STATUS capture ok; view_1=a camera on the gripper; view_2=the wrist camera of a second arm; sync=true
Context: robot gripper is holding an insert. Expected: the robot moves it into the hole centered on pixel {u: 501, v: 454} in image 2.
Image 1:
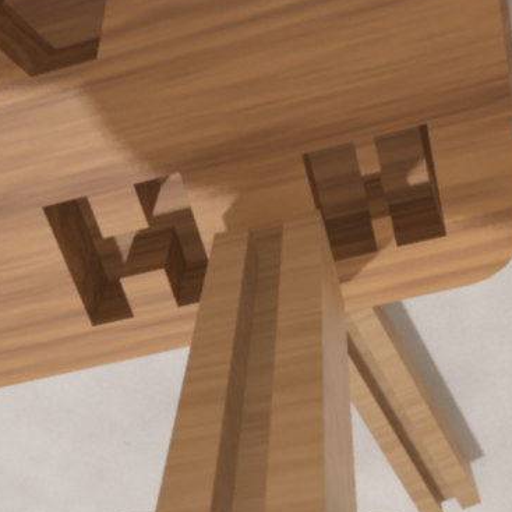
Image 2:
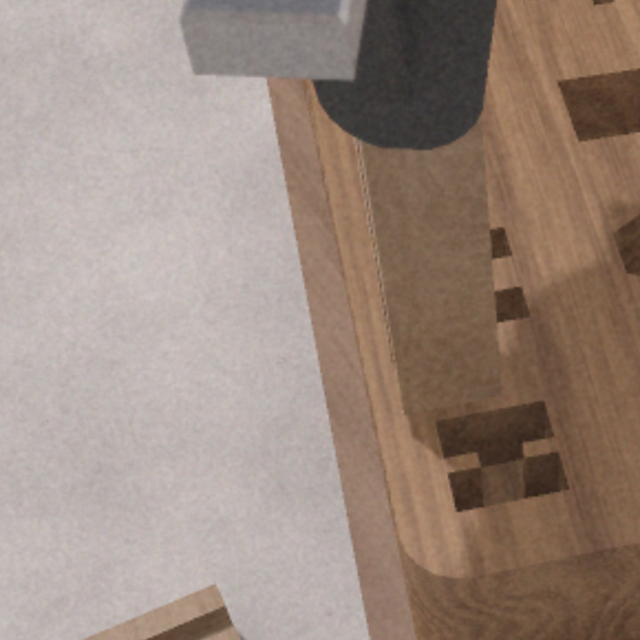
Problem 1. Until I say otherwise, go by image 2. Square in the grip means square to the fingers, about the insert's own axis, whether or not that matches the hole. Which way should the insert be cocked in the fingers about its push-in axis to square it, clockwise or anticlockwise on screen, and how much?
clockwise, 15°
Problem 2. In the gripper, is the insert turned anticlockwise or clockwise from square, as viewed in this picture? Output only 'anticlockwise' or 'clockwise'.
anticlockwise
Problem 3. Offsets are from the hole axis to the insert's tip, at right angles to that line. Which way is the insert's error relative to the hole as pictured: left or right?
Left
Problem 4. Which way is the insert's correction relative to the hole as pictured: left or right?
Right
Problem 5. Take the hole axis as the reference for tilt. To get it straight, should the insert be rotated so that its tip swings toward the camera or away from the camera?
Away from the camera
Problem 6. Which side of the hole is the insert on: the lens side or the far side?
the far side
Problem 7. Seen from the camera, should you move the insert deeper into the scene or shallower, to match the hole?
Shallower
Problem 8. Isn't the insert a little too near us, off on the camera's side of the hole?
No
